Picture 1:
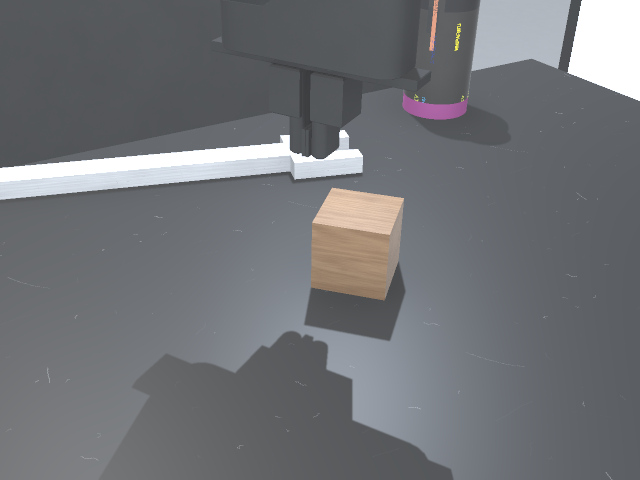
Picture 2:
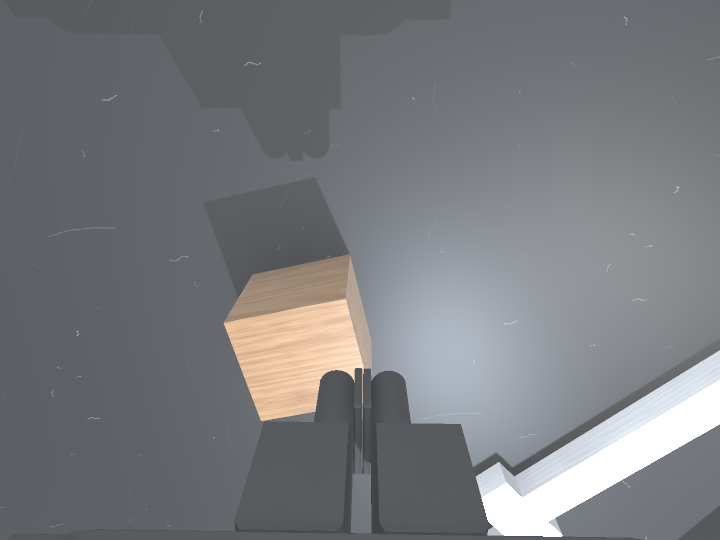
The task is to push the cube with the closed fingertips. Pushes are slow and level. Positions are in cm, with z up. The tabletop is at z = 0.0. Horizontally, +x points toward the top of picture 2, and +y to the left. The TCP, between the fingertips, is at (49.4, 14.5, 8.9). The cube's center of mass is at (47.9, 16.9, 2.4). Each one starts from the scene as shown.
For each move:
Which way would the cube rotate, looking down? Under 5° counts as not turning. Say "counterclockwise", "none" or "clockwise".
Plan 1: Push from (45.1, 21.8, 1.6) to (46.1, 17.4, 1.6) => counterclockwise
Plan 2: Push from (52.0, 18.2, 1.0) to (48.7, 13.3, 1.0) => clockwise
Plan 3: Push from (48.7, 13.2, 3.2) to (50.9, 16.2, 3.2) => counterclockwise
